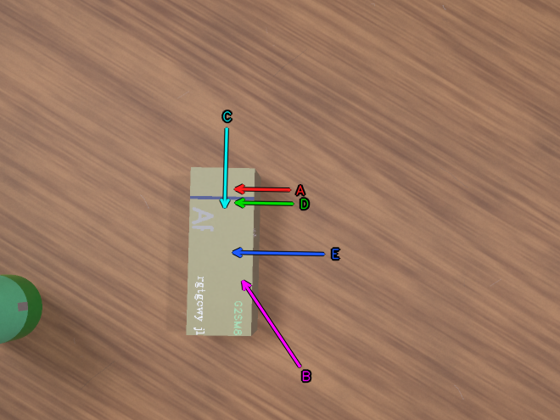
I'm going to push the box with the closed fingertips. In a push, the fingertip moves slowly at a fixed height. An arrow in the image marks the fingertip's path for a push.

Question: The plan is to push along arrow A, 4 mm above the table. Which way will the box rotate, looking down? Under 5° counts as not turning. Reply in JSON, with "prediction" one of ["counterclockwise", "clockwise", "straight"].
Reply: {"prediction": "counterclockwise"}

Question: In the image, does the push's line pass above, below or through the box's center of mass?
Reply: Above it

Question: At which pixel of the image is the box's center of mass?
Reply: (225, 251)

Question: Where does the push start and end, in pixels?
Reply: From (289, 189) to (236, 189)
